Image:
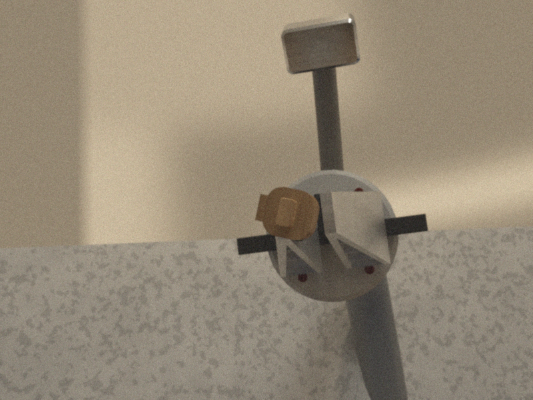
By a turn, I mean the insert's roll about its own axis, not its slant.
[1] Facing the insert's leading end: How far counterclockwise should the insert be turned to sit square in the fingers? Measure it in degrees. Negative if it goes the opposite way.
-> 19
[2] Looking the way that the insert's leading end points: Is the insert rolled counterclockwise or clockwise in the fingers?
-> counterclockwise
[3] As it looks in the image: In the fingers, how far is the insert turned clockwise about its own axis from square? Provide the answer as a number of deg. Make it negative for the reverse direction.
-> 19
